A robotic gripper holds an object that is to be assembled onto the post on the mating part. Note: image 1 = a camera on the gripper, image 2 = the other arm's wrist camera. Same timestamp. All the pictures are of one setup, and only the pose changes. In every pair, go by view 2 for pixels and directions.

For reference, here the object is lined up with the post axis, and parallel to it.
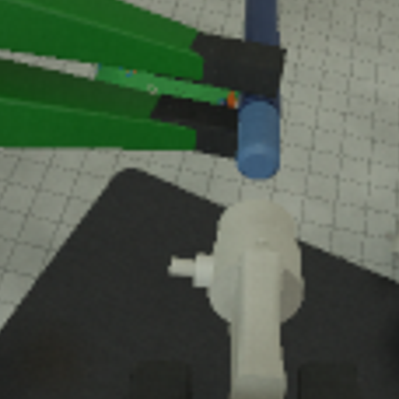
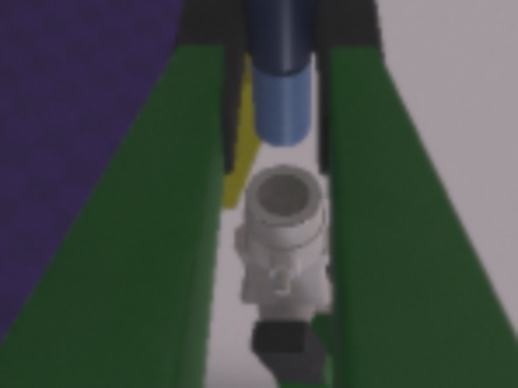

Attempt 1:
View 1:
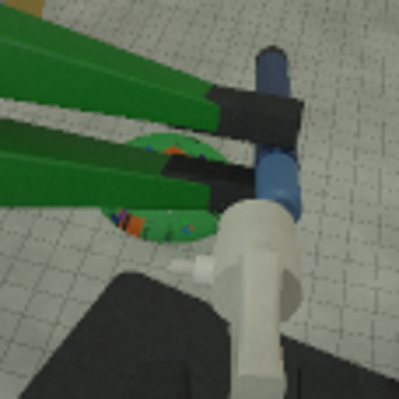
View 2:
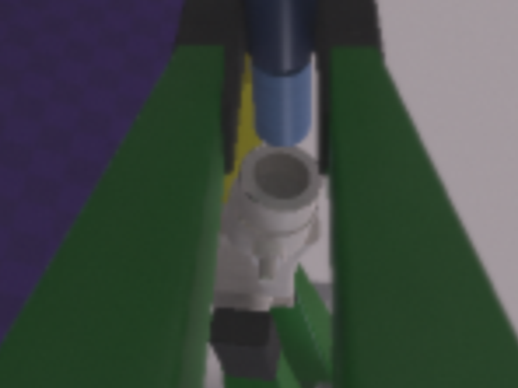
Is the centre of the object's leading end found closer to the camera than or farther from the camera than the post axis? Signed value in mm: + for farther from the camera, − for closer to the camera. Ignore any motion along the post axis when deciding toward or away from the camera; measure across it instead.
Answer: -5.0

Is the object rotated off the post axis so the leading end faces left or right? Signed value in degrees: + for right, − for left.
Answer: +10
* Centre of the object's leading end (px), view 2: (281, 175)

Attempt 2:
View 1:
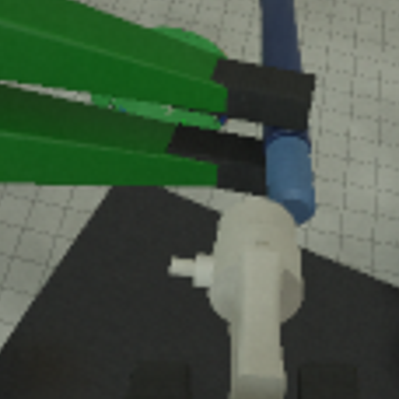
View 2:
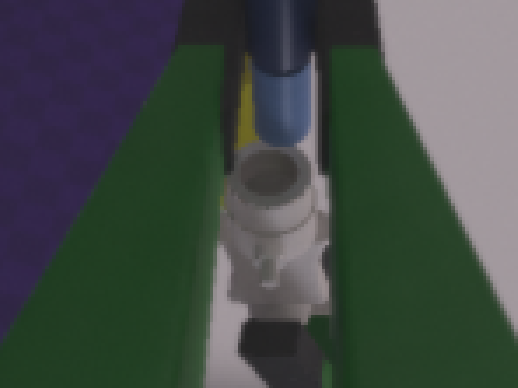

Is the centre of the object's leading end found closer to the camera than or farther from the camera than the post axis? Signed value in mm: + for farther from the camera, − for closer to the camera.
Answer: -7.4

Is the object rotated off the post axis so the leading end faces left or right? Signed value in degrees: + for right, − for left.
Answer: -1
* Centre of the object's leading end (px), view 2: (268, 172)
